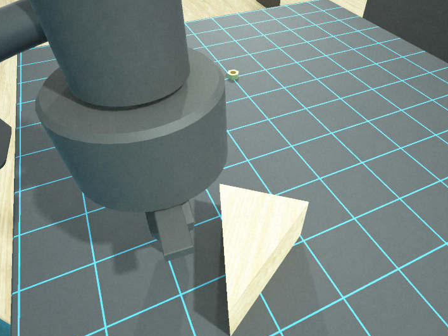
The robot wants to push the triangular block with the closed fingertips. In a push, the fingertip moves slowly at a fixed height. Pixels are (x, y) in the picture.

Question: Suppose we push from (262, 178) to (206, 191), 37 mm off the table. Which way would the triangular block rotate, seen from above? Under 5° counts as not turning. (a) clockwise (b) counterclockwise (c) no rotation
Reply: b
